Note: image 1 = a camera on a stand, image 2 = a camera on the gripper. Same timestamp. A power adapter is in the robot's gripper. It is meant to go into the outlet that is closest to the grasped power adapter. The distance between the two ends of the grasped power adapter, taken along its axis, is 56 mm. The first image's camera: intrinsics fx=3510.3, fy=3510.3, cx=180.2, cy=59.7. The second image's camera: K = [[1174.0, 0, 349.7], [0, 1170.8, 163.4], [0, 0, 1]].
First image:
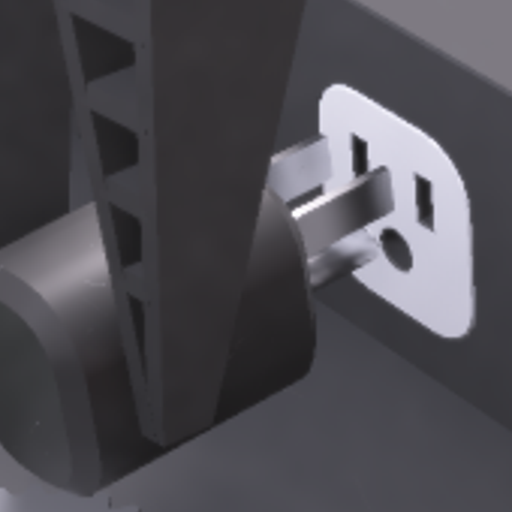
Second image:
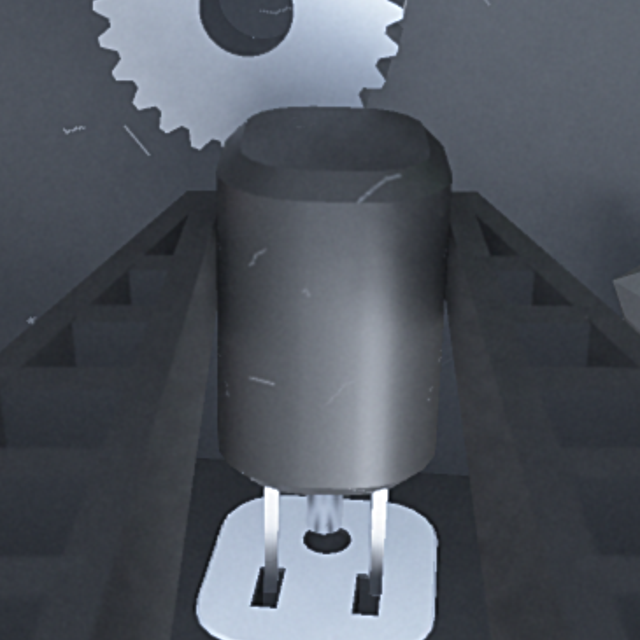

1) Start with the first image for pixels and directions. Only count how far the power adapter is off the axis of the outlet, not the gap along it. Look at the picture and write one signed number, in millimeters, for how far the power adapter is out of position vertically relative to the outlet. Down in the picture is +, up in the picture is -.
-3.0 mm
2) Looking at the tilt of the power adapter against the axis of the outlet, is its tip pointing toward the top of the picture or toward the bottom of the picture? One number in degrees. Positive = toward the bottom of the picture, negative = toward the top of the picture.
1
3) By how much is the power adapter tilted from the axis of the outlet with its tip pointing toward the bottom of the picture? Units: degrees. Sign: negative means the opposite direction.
1
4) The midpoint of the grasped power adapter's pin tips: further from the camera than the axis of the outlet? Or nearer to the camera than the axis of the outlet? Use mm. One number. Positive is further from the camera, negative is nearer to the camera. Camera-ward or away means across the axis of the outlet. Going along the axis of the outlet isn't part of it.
-2.1
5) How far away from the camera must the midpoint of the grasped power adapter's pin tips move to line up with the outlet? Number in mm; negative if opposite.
2.1
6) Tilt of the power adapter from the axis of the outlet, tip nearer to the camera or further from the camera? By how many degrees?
0°
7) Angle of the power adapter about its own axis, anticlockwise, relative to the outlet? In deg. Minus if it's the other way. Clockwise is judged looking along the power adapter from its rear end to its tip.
6
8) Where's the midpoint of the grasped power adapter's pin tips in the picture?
(364, 203)
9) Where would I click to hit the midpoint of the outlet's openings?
(394, 213)
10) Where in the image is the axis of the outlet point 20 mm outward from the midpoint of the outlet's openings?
(276, 279)
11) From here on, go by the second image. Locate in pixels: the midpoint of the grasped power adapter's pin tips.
(323, 553)
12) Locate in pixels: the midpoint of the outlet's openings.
(322, 565)
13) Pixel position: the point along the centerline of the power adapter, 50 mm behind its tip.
(333, 183)
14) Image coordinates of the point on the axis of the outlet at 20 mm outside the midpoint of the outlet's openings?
(324, 431)
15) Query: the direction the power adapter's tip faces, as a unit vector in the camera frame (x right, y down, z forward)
[-0.03, 0.95, 0.30]
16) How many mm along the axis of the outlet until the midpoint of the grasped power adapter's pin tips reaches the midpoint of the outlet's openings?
4.5 mm
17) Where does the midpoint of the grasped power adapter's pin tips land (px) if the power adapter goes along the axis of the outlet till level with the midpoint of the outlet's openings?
(323, 583)
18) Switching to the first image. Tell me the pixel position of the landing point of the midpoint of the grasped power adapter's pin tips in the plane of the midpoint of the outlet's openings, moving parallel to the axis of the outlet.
(390, 189)
